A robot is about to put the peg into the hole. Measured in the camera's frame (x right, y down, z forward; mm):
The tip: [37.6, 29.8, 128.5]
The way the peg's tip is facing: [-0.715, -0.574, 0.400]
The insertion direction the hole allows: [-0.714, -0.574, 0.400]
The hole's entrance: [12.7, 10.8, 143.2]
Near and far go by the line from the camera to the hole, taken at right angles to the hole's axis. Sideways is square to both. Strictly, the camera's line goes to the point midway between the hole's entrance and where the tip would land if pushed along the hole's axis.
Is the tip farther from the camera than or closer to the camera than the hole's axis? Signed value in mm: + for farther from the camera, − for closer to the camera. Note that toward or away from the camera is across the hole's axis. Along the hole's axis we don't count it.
-1.0
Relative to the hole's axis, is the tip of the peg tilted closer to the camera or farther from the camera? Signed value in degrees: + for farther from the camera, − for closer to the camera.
0
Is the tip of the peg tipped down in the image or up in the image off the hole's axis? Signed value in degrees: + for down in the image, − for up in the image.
0
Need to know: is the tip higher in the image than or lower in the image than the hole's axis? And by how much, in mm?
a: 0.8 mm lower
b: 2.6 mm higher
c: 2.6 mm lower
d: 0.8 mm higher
d
